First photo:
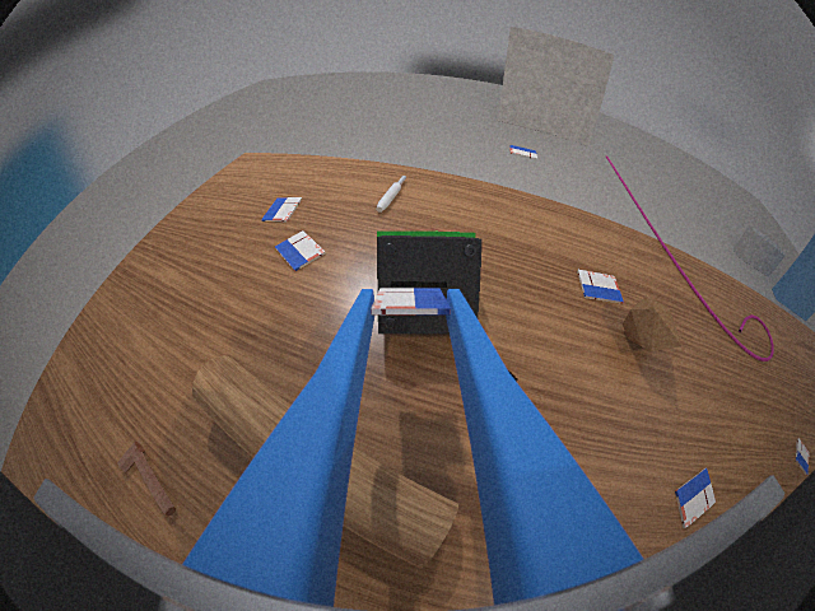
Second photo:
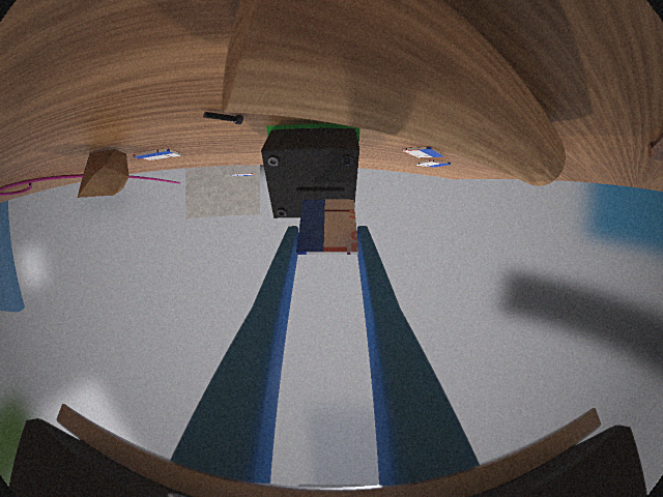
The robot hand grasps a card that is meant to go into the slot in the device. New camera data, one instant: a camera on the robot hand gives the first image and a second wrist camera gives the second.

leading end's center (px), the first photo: [409, 290]
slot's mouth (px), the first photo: [419, 284]
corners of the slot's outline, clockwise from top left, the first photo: [391, 281], [447, 281], [446, 287], [391, 287]
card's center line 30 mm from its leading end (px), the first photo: [410, 309]
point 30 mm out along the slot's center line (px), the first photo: [422, 300]
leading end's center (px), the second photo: [328, 200]
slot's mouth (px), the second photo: [320, 189]
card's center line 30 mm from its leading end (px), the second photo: [327, 249]
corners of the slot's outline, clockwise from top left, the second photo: [296, 187], [344, 187], [344, 191], [296, 191]
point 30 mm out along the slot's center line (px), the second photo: [318, 231]
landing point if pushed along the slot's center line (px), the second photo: [328, 187]
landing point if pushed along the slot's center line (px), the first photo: [409, 285]
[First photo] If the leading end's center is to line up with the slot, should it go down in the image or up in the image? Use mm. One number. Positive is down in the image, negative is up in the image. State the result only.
-0.7
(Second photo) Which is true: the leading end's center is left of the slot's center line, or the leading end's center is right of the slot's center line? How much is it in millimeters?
right, 4.0 mm
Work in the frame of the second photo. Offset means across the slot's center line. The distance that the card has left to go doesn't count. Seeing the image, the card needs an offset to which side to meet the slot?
The left
